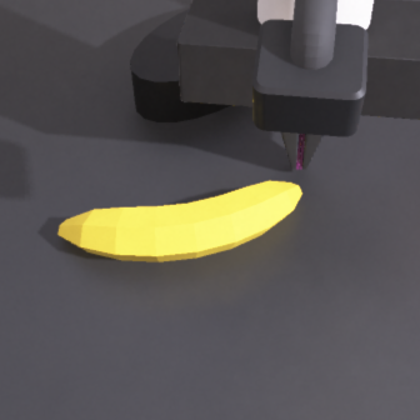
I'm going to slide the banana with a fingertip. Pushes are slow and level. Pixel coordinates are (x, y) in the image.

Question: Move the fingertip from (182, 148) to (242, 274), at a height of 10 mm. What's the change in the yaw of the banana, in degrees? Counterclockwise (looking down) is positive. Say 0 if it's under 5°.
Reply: -52
